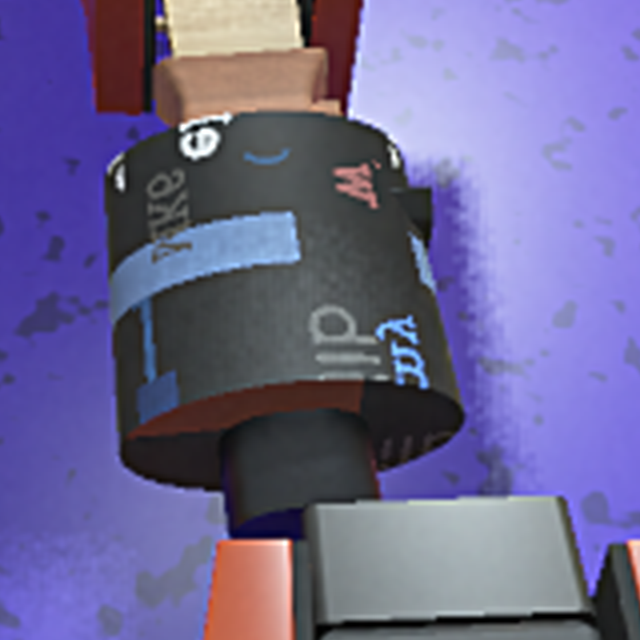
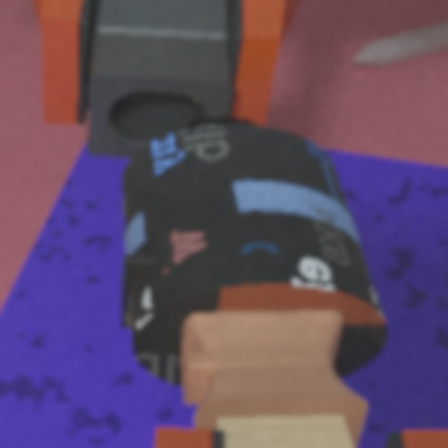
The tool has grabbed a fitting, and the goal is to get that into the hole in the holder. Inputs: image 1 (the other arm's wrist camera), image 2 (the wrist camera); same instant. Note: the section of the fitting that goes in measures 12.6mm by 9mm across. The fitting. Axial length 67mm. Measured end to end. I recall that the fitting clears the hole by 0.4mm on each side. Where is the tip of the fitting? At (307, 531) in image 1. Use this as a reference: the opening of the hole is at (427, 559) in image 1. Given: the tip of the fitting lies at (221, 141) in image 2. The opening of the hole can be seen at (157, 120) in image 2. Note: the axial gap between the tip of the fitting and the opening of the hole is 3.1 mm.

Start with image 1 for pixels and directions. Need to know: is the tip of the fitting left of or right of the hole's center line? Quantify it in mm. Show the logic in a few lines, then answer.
Tip at (307, 531), hole at (427, 559)
Gap along the axis ≈ 3.1 mm
Pushed straight in, it lands at (310, 567)
Its miss has a component of 117.2 px left
Scale that way ≈ 13.07 px/mm
Offset = 117.2 / 13.07 = 9.0 mm
=> 9.0 mm left

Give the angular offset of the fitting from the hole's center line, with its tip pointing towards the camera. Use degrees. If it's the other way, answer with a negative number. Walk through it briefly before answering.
Tip at (307, 531)
50 mm back along its center line: (238, 66)
If it were straight, that would be at (272, 107)
The difference has a component of 48.0 px closer to the camera
At about 7.28 px/mm, that's 48.0 / 7.28 = 6.6 mm
Its tail end leans asin(6.6 / 50) = 8° that way, so its tip points farther from the camera
=> -8

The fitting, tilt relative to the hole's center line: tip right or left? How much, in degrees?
3° right
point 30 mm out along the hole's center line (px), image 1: (382, 265)
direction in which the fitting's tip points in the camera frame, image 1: [0.12, 0.73, -0.68]
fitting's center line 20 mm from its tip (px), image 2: (241, 242)
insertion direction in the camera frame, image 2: [0.01, -0.67, 0.75]
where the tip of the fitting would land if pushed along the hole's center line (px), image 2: (221, 126)
